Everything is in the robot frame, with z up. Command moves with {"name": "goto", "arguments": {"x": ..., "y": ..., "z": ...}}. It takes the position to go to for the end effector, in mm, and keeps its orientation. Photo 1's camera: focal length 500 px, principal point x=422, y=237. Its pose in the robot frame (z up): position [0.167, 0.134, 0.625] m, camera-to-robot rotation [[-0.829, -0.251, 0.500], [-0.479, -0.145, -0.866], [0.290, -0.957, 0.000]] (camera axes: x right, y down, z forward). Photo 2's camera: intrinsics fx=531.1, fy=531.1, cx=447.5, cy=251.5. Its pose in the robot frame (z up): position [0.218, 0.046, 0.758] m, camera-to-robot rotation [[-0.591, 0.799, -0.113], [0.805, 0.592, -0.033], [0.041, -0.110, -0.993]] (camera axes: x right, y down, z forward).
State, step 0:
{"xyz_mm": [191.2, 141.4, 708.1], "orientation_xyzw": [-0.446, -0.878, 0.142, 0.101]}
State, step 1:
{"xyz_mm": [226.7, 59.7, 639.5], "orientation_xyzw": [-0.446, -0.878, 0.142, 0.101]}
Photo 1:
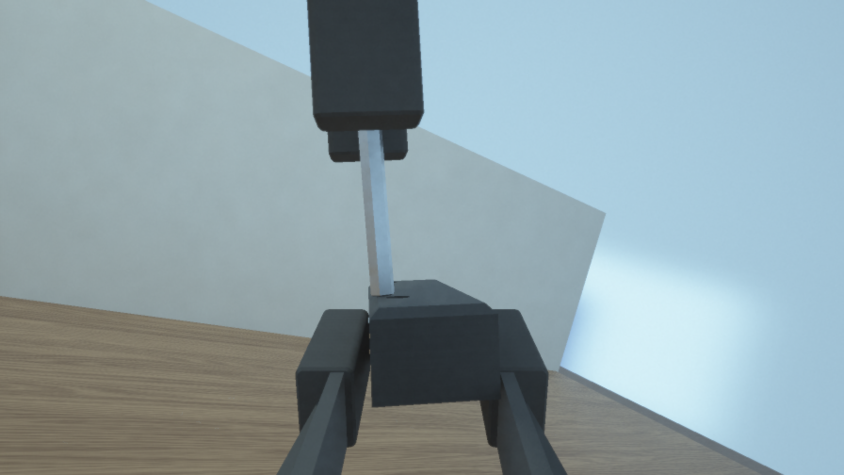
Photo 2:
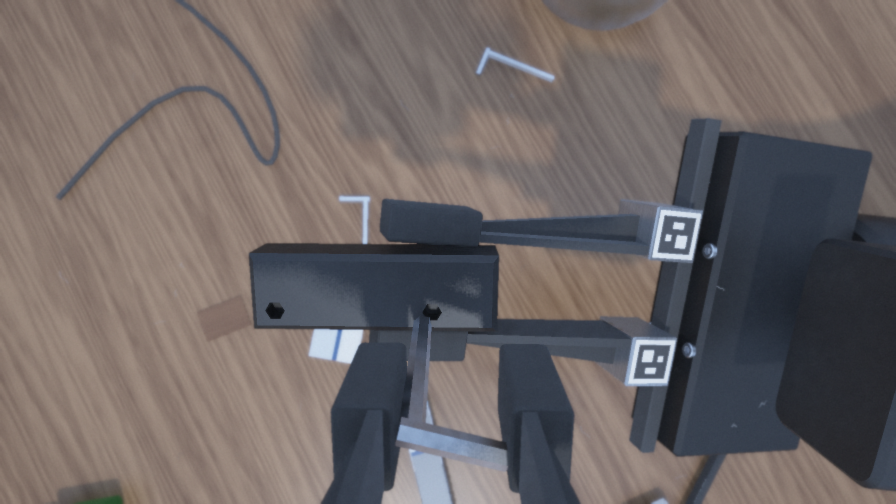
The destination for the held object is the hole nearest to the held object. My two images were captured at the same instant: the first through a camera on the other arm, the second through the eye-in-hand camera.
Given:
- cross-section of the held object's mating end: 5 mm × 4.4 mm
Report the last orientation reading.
[-0.446, -0.878, 0.142, 0.101]
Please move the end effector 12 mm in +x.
{"name": "goto", "arguments": {"x": 238.7, "y": 59.7, "z": 639.5}}
